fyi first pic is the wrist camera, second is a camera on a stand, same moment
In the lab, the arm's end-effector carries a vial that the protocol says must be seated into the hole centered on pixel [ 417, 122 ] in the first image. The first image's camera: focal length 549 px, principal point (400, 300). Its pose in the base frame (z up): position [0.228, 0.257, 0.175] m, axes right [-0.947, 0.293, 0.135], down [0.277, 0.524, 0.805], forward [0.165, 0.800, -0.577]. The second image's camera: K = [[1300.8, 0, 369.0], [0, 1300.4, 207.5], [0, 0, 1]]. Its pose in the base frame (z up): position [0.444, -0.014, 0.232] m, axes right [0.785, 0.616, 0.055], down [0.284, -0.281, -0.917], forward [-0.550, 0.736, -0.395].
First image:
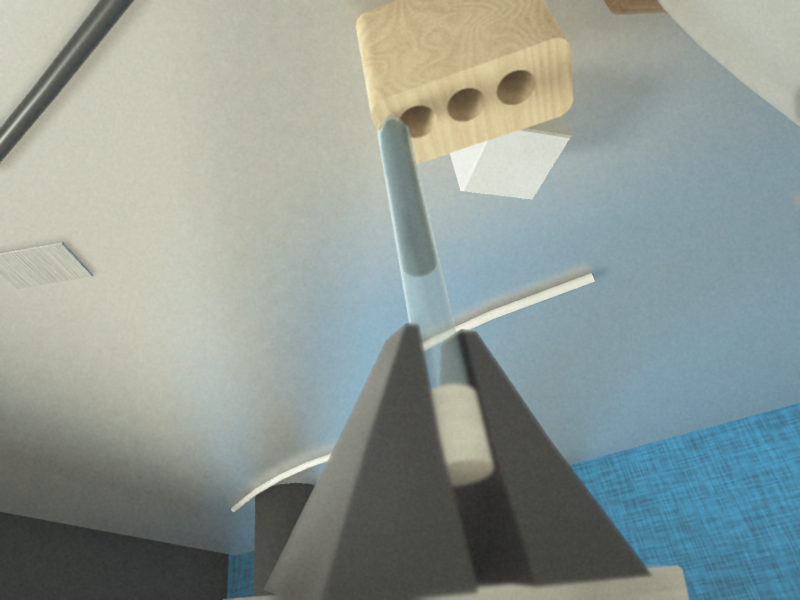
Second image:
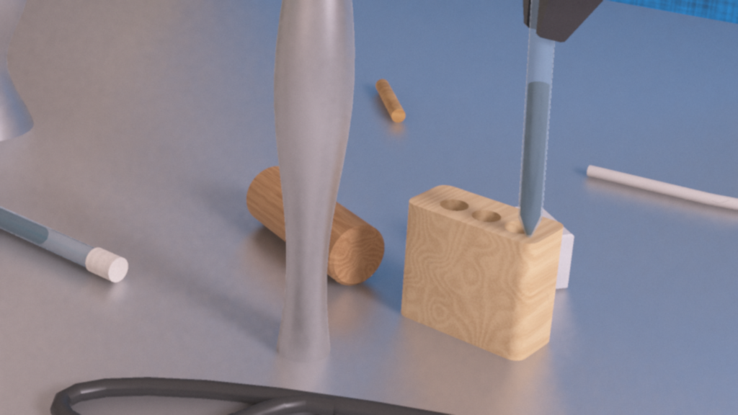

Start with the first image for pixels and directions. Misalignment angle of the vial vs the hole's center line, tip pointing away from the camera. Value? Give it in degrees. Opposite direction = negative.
4

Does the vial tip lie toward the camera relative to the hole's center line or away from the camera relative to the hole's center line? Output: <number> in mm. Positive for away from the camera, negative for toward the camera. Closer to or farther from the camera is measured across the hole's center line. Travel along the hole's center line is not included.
-3.8

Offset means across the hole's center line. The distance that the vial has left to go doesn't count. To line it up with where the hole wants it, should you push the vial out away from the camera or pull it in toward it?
Push out

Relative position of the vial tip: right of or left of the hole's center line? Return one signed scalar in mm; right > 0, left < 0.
-7.1
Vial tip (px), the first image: (390, 117)
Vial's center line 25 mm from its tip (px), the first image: (401, 173)
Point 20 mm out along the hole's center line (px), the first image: (429, 169)
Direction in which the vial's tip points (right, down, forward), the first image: [-0.12, -0.76, 0.63]
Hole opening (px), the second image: (519, 227)
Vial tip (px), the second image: (528, 236)
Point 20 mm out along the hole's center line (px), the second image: (525, 175)
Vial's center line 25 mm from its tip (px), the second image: (533, 171)
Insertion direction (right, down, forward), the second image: [-0.05, 0.92, 0.40]
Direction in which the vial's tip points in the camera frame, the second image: [0.00, 0.90, 0.44]
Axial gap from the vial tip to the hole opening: 0.2 mm
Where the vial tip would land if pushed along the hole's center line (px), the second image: (528, 236)
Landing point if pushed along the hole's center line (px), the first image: (390, 117)
